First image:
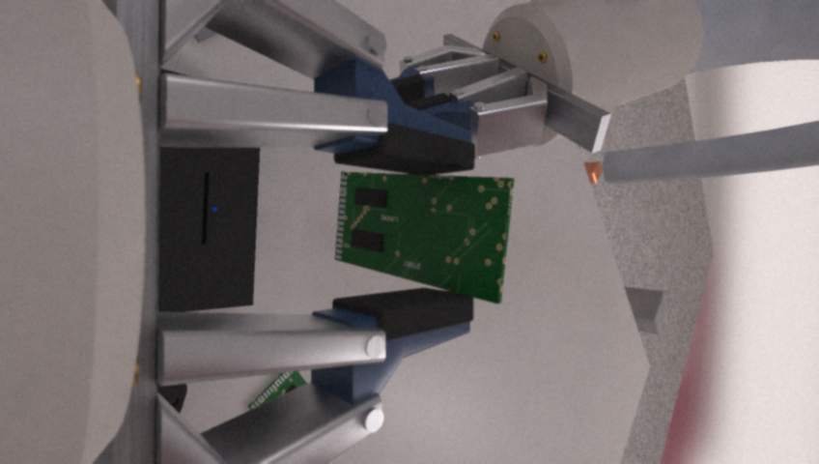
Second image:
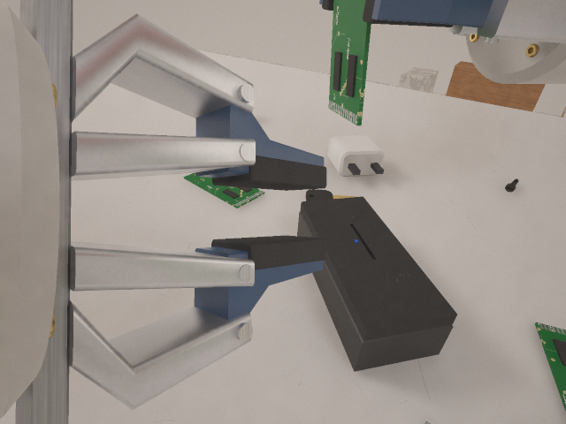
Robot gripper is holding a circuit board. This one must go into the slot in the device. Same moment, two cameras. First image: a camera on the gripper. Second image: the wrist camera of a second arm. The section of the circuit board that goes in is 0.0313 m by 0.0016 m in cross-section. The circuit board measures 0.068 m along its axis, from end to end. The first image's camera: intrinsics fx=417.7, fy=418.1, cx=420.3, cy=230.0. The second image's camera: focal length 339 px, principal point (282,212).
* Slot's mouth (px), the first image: (205,208)
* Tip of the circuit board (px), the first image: (339,216)
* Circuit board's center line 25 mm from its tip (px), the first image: (387,223)
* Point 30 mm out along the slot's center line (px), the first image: (231,207)
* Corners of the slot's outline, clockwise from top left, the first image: (204,172), (209,172), (206,244), (201,244)
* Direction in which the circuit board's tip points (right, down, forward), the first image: [-0.73, -0.12, 0.67]
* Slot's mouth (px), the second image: (362,240)
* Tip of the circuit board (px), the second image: (343,116)
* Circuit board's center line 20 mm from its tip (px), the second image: (346,66)
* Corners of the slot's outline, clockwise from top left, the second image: (349,224), (352,224), (376,259), (373,259)
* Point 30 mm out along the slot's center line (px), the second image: (372,195)
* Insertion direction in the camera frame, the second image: [-0.05, 0.83, 0.56]
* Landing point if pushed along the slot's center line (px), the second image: (324,242)
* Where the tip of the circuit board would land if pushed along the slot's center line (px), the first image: (254,215)
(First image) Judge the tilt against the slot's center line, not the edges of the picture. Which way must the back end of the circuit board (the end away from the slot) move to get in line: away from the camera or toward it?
Toward it
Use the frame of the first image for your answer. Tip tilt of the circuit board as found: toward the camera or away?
As found, the tip is tilted 2° toward the camera.
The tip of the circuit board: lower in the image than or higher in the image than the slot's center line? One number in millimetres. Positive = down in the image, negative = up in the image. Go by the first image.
3
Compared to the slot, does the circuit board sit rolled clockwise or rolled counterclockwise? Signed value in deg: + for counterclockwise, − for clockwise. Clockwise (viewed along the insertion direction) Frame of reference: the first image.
1
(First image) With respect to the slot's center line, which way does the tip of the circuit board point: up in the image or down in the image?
Up
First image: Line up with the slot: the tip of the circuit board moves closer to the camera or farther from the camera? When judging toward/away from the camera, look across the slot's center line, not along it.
Closer
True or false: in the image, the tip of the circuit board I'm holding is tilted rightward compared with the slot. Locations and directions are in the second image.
True
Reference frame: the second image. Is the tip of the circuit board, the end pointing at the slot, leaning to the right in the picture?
Yes
